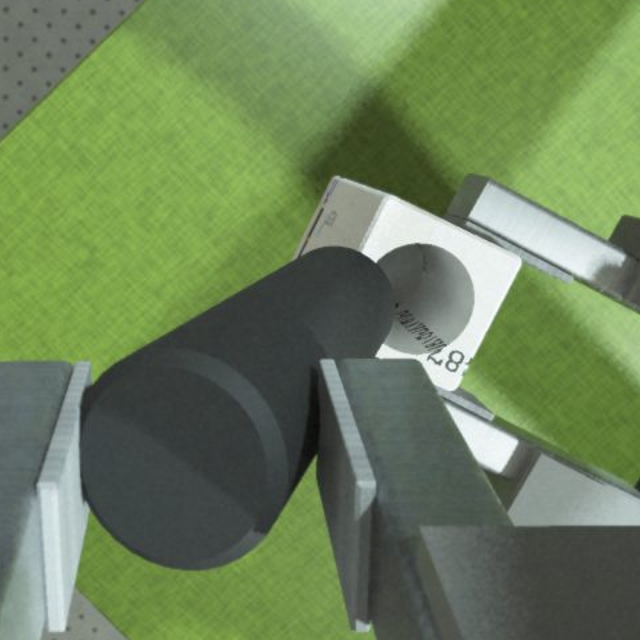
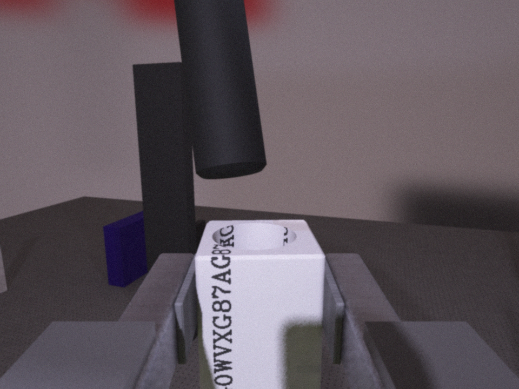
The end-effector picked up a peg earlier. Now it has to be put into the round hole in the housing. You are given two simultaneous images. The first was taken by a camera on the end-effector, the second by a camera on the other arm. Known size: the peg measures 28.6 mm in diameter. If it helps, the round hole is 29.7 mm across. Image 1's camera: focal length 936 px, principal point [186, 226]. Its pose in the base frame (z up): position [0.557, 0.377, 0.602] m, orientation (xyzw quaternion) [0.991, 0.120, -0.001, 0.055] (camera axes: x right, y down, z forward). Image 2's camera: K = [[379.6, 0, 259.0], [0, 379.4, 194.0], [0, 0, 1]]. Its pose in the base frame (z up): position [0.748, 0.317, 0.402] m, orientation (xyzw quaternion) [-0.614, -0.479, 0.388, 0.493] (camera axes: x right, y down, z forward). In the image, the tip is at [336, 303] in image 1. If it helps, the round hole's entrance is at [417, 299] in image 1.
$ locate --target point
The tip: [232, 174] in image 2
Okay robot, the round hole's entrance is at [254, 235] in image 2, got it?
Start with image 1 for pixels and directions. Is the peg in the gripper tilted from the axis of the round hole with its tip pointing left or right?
Right
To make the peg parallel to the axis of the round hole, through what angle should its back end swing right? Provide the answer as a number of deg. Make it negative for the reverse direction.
18
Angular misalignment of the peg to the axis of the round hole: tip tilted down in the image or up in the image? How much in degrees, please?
Down, 1°
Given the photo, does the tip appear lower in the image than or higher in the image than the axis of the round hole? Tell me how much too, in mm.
Higher, 2.2 mm
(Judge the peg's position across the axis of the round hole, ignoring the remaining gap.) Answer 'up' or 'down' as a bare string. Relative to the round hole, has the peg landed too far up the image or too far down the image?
up
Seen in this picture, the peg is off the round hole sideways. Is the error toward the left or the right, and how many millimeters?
Toward the left, 23.9 mm
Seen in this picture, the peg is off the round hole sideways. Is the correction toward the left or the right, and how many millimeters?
Toward the right, 23.9 mm
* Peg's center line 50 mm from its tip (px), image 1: [291, 347]
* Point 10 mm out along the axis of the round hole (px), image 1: [427, 306]
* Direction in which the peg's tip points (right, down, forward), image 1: [0.32, -0.09, 0.94]
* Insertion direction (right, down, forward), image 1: [0.01, -0.11, 0.99]
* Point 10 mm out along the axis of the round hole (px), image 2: [254, 207]
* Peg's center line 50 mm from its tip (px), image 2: [216, 53]
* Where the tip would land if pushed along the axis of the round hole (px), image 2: [232, 218]
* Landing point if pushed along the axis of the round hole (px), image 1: [326, 290]
